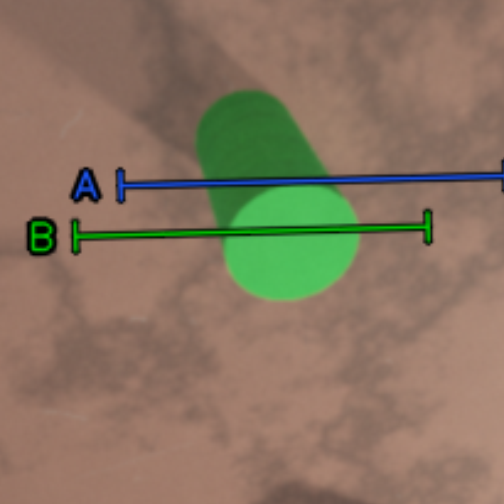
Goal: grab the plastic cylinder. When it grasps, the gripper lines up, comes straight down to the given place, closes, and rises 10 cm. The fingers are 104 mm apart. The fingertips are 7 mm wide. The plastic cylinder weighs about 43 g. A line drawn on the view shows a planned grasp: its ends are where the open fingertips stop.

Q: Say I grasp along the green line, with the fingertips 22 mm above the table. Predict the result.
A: A finger catches its edge, and pushes it aside.
